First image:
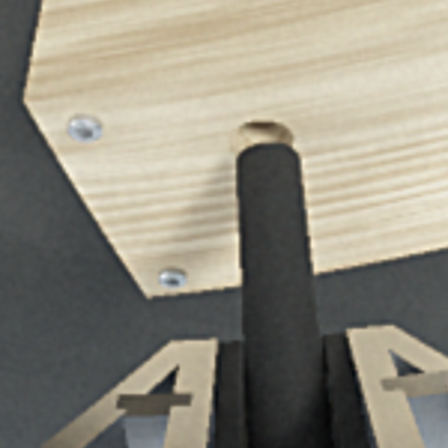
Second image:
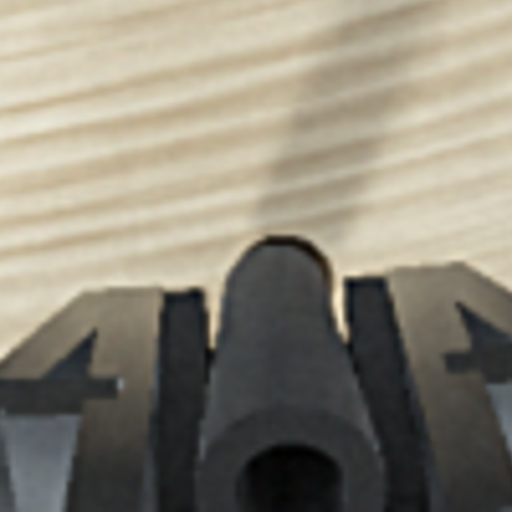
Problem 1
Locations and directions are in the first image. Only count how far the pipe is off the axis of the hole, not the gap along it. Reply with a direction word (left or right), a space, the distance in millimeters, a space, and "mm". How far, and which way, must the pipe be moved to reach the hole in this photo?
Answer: left 0.7 mm
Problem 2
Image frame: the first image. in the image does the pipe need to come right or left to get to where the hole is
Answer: left
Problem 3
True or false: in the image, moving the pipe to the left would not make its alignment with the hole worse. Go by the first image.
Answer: True
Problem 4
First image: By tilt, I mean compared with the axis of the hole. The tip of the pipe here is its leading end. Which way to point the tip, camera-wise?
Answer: Toward the camera.
